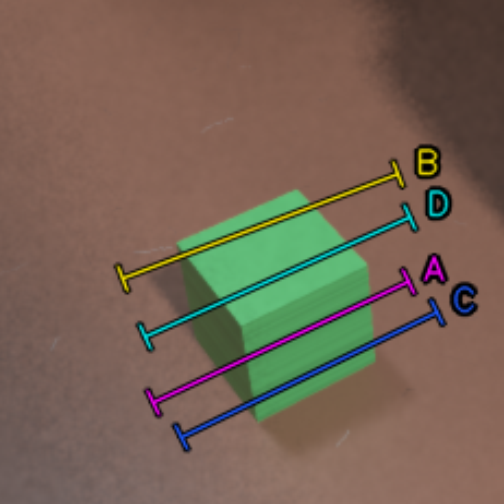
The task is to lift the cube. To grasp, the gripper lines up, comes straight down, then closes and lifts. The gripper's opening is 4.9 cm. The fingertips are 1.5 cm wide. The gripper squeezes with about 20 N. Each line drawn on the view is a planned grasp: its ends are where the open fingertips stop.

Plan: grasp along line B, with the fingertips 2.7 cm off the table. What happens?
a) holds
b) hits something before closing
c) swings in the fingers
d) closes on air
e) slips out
d
